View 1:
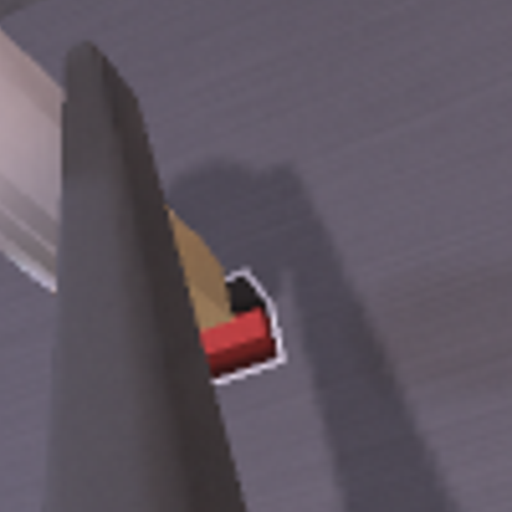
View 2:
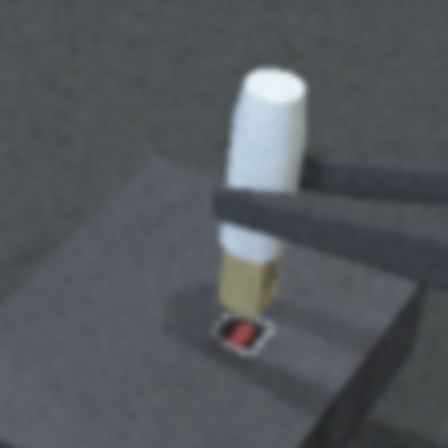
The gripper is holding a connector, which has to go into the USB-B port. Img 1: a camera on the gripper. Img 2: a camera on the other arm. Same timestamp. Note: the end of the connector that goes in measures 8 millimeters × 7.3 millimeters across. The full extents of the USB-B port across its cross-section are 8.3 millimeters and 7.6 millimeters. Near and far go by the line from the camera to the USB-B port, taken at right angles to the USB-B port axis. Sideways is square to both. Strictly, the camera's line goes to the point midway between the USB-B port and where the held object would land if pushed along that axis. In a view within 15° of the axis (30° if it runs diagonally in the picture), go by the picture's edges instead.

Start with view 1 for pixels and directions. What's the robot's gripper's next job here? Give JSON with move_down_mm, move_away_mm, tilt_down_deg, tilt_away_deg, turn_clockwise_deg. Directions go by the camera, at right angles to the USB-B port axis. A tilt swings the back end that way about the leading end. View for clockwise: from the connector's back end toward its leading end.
{"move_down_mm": -0.1, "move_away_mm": 0.0, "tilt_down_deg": 0, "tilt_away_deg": 0, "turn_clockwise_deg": 0}

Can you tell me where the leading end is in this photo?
(174, 294)

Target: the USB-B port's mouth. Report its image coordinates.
(218, 331)

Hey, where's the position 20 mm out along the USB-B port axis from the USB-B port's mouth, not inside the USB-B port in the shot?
(86, 218)

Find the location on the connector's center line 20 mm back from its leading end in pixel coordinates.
(36, 175)

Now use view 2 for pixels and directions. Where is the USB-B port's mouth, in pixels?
(241, 332)

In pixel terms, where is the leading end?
(246, 300)

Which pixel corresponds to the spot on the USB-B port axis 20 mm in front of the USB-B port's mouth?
(253, 237)

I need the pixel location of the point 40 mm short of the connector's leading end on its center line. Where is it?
(273, 96)

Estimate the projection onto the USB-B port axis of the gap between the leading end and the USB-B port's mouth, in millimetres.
7.0 mm

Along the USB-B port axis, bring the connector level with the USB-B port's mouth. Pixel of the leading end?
(241, 332)

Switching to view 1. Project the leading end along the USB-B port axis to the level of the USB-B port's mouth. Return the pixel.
(218, 331)
